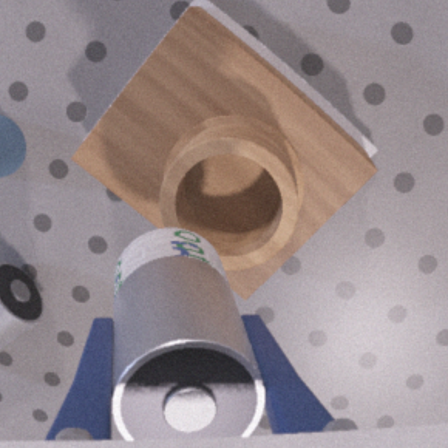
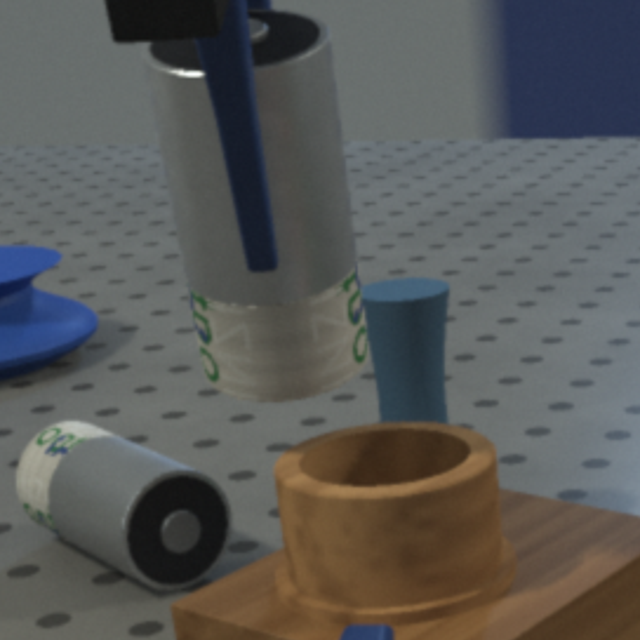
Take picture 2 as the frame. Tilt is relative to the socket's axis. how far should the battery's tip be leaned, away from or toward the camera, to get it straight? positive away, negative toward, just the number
-13°
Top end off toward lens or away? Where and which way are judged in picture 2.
toward
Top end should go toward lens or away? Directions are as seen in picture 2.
away
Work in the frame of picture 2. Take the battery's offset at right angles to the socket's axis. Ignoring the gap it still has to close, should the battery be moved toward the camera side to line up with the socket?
Yes
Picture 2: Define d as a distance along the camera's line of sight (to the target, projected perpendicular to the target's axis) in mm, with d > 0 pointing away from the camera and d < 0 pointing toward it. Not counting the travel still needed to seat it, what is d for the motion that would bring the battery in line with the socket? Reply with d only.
-13.8
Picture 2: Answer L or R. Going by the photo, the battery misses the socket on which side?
L
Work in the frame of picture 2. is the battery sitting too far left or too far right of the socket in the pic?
too far left
